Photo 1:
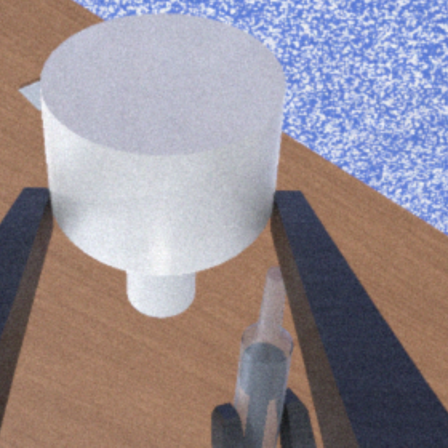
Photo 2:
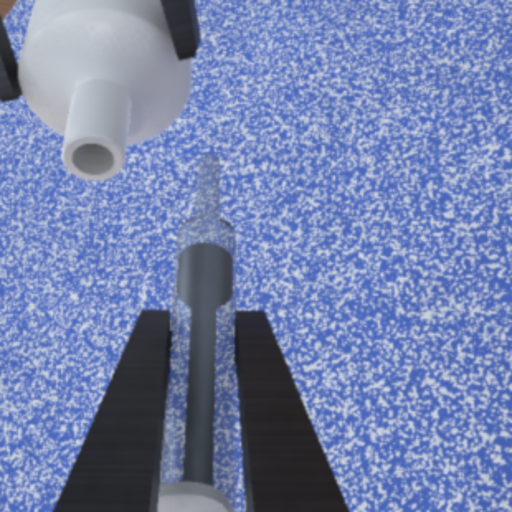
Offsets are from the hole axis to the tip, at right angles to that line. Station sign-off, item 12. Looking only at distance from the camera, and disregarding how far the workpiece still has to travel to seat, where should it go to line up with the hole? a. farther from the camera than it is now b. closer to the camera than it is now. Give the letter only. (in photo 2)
a
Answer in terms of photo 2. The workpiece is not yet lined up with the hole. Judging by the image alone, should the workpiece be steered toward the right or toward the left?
Toward the left
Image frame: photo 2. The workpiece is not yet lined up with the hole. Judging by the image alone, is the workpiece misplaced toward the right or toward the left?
Toward the right
